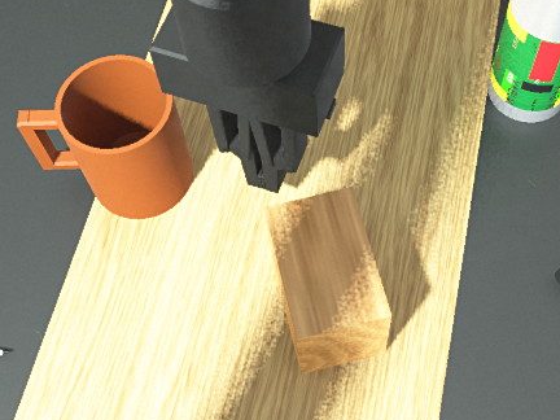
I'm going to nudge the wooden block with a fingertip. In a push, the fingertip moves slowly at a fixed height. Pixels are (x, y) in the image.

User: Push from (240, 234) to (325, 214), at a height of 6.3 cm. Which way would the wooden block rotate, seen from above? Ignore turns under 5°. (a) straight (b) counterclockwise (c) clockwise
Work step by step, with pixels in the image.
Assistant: In the image, it goes mostly right.
The center of mass is at (326, 282). Projected to the push's height, it's at (325, 266).
The push's line passes above the center of mass.
Pushing right, above the center of mass, turns it clockwise.
Answer: c
